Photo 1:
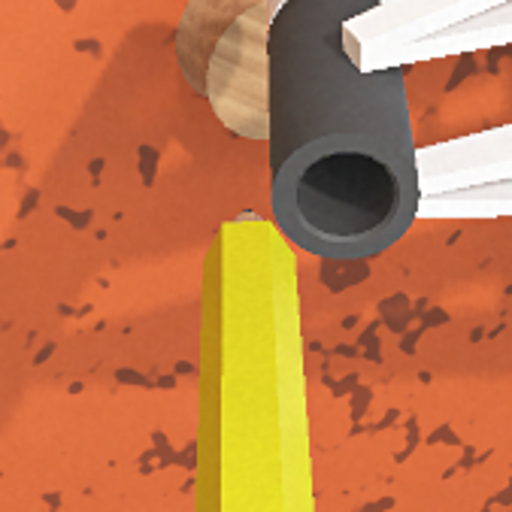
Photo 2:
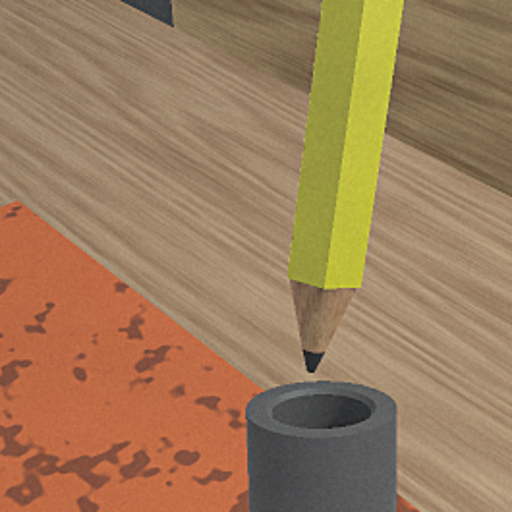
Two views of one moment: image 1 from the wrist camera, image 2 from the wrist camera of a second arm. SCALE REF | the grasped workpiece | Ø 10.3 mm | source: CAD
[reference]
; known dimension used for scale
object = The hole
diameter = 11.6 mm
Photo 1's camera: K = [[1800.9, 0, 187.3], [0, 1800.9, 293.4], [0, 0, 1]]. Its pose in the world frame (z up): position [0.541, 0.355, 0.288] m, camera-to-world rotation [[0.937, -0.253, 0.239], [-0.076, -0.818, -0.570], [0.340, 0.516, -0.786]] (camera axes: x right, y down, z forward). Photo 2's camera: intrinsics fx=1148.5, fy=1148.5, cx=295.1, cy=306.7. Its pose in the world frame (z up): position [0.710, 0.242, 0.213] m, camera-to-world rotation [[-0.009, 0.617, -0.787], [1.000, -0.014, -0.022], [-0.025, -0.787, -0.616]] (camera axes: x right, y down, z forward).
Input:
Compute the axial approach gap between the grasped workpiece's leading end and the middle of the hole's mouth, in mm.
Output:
0
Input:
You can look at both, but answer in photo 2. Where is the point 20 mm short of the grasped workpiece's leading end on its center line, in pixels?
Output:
(332, 217)
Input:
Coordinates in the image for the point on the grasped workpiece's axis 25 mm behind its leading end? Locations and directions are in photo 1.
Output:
(249, 308)
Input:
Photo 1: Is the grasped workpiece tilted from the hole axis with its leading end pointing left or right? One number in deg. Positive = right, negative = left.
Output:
-1
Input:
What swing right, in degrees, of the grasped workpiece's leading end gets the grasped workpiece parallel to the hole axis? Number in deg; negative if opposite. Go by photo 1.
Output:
1
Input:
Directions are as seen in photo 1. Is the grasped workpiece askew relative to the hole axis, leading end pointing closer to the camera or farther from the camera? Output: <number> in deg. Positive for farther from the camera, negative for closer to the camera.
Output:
8
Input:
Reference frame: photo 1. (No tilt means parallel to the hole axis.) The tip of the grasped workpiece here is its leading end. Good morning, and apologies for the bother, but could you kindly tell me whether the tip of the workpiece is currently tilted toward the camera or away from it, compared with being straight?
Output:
Away
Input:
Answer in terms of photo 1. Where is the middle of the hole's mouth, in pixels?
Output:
(345, 197)
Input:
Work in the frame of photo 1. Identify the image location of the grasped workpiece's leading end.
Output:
(247, 212)
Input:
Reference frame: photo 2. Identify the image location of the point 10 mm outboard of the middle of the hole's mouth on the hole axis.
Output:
(320, 325)
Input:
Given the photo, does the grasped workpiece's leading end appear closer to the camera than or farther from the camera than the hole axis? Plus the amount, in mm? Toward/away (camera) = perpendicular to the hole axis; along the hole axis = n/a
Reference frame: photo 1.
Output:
1 mm farther
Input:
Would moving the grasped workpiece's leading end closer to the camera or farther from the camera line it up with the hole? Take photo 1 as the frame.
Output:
closer
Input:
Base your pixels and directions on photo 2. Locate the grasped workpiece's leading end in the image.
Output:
(310, 371)
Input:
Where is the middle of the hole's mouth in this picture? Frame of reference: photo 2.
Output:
(321, 407)
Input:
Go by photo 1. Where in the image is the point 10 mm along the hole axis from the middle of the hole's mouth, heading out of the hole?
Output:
(350, 244)
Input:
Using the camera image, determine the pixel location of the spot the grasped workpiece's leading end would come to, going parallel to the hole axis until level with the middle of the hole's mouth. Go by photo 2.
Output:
(310, 373)
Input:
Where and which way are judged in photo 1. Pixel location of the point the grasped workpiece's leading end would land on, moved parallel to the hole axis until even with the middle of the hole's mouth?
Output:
(247, 211)
